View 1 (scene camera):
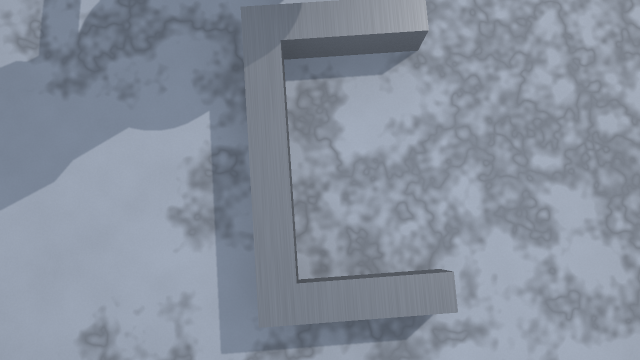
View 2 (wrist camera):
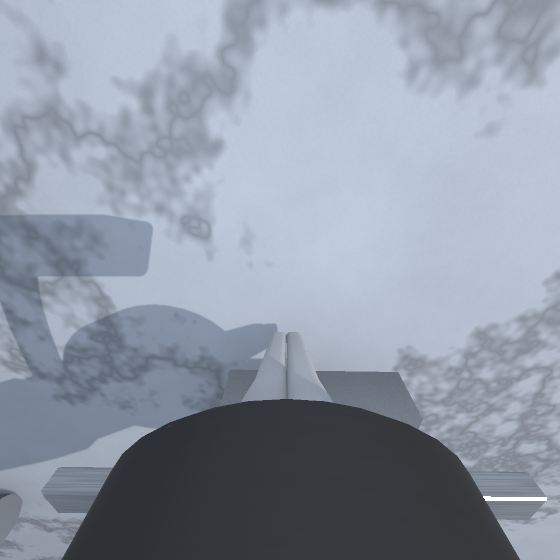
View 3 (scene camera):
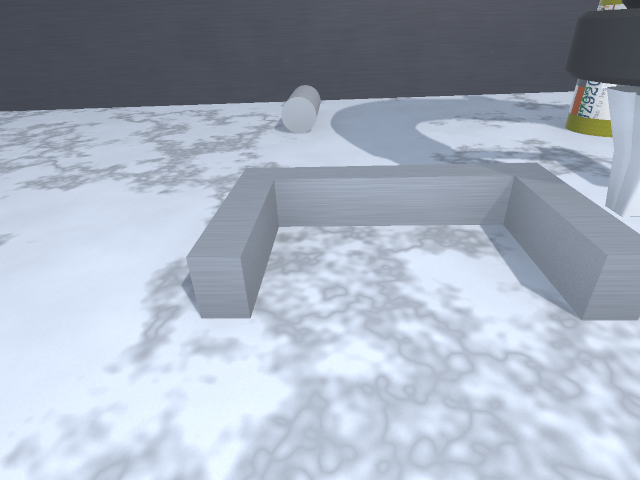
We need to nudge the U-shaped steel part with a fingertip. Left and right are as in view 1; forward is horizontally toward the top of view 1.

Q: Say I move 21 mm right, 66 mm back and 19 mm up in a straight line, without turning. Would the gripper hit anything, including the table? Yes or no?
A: Yes
